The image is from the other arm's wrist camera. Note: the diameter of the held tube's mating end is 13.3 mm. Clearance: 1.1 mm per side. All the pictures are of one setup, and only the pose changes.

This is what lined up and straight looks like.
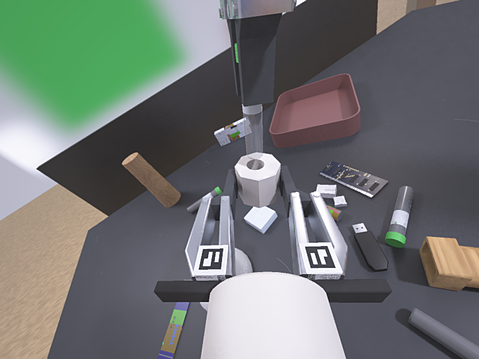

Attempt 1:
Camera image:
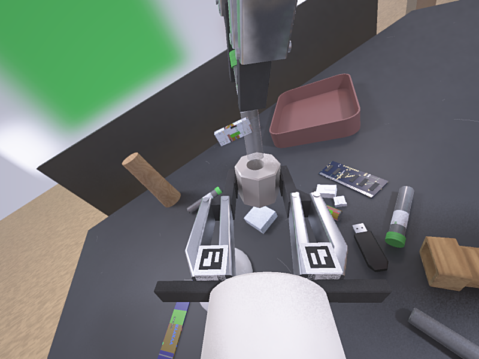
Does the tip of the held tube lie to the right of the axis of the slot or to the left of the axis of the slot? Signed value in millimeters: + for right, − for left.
1

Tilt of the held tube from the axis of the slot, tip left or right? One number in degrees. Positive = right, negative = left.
4.8

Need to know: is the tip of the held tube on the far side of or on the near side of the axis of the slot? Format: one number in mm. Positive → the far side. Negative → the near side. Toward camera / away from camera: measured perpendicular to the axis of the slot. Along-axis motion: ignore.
-2

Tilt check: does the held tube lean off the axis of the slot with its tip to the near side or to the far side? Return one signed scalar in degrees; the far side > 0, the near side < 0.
-19.7

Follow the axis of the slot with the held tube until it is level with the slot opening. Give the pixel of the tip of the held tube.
[256, 166]

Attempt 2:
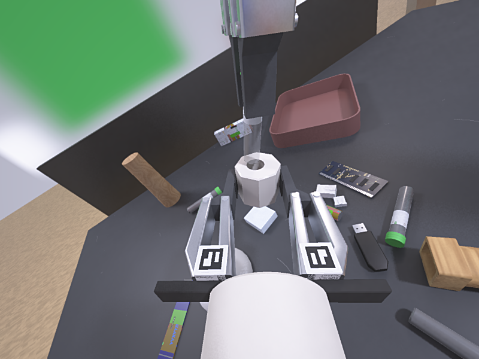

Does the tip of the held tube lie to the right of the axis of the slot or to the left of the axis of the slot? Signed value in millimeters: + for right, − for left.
-3

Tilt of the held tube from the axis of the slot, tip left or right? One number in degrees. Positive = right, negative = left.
-4.2

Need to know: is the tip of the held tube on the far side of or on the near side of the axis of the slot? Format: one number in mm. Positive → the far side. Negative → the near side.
3

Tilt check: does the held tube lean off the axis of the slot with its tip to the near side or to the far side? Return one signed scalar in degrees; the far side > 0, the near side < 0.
5.1

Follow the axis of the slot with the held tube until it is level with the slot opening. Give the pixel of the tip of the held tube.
[251, 162]

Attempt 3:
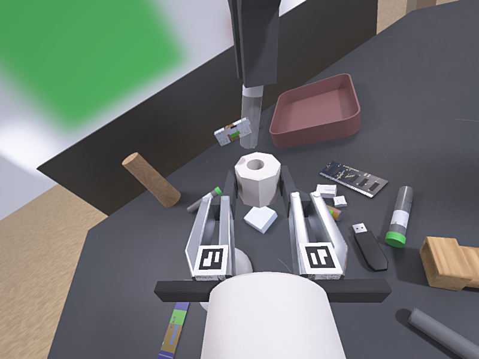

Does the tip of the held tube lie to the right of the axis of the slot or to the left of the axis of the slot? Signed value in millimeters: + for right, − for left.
-5

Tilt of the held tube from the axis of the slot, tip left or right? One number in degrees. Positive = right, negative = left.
-8.3

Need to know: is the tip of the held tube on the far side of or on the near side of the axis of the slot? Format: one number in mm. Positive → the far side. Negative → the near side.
-1

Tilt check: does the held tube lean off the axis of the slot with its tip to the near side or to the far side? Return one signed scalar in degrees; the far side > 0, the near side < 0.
-3.8

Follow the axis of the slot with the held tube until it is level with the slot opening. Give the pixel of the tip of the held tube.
[249, 165]

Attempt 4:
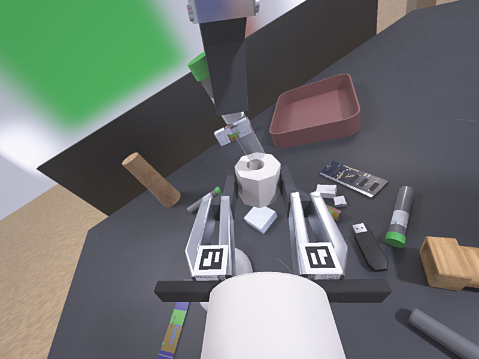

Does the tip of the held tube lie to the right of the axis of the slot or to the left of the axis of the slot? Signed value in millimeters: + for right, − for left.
2

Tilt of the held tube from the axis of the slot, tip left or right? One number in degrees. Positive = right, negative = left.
21.3

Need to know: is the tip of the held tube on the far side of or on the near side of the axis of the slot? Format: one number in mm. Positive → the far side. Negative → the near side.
-7

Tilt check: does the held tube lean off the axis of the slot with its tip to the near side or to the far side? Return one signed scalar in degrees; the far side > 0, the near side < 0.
5.4

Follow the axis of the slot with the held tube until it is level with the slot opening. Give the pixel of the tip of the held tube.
[257, 169]
